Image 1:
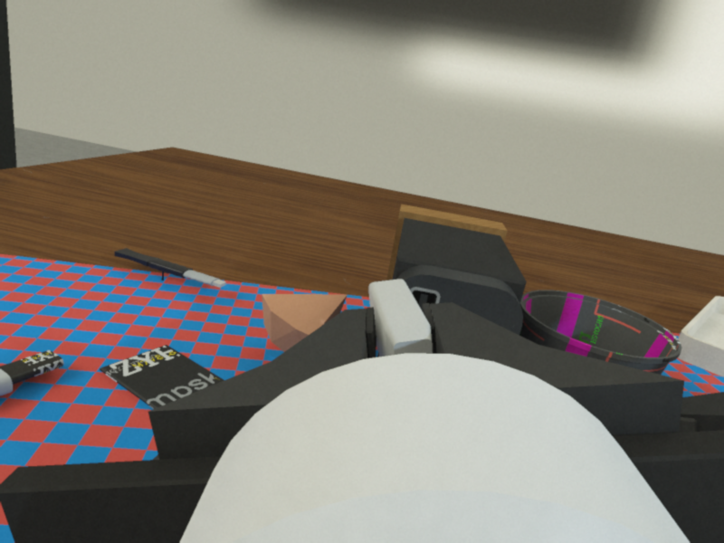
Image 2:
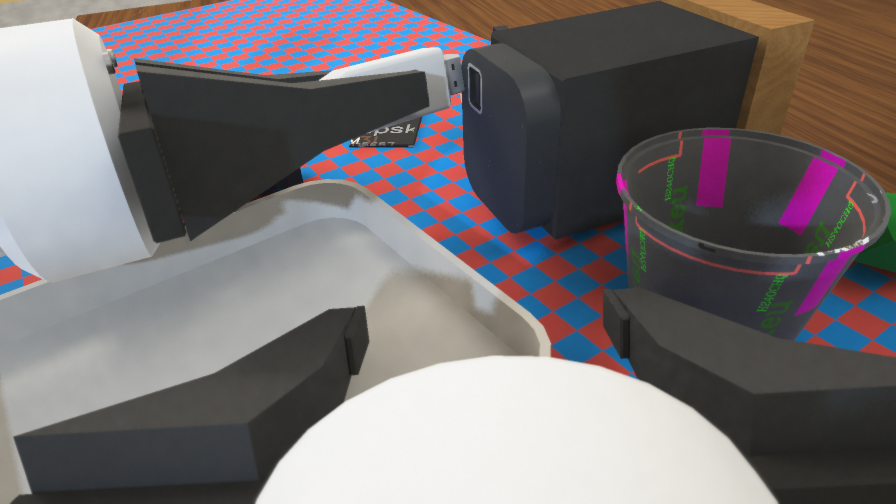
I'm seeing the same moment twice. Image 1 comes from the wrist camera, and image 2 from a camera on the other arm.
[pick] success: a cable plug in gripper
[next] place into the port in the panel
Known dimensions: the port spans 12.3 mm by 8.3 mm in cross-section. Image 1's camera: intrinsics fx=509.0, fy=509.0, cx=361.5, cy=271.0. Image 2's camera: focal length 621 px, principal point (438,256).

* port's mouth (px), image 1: (421,308)
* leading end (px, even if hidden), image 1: (384,299)
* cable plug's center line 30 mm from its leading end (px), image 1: (401,339)
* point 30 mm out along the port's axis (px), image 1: (420,349)
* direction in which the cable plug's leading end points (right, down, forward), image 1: [-0.12, -0.32, 0.94]
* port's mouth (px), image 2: (475,88)
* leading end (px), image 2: (455,72)
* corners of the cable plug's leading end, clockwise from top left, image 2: (445,53), (460,53), (465,91), (451,90)
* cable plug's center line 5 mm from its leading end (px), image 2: (443,76)
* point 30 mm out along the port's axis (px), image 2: (383,108)
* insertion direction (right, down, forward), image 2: [0.93, -0.27, 0.27]
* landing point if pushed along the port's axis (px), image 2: (458,72)
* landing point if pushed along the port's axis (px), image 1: (385,298)
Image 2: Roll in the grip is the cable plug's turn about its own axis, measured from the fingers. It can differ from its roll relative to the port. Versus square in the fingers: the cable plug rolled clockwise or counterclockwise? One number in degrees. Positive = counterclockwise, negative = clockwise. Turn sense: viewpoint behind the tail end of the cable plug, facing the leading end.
0
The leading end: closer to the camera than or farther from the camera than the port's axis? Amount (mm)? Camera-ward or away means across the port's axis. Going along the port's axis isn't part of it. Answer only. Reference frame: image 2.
farther, 11.2 mm
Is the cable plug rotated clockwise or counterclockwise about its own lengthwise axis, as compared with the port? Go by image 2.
counterclockwise
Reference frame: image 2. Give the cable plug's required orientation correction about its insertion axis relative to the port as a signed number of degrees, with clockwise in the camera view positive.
14°
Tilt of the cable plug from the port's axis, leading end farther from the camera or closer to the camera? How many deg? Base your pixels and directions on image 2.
farther, 13 degrees
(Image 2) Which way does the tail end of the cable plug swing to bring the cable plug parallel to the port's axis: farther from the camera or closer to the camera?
farther
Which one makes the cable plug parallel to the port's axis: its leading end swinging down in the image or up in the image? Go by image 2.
down
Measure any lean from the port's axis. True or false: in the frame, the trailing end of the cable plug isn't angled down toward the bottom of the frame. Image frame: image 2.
False
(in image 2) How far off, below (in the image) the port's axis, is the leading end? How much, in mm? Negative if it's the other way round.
-6.0
